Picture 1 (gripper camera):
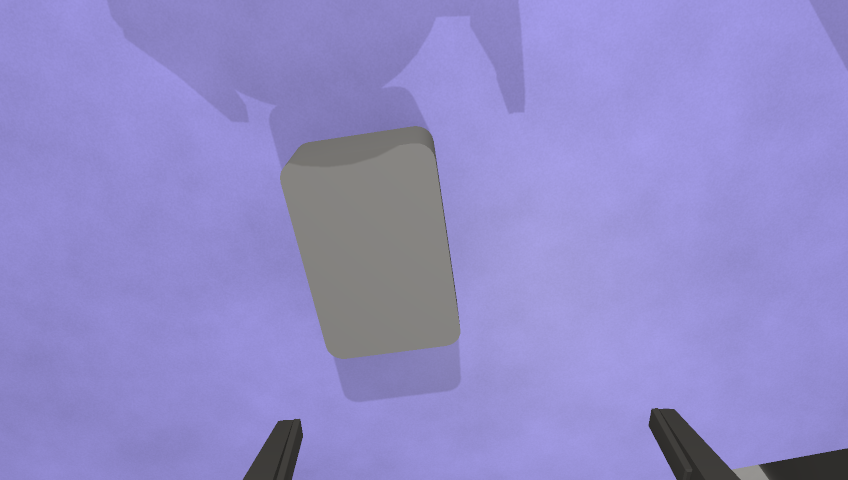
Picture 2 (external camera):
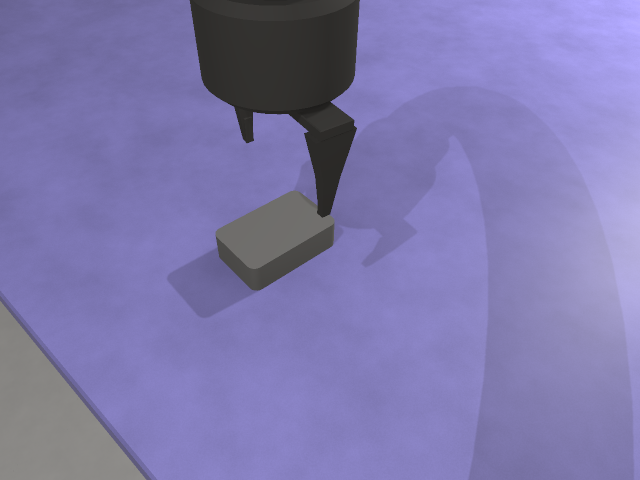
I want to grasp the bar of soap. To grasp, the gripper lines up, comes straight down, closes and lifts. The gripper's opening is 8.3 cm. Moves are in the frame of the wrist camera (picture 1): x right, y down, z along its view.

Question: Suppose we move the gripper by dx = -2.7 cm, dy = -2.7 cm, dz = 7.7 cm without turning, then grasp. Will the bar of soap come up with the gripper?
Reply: Yes

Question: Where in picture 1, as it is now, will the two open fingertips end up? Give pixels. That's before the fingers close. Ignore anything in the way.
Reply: (276, 287) and (494, 280)
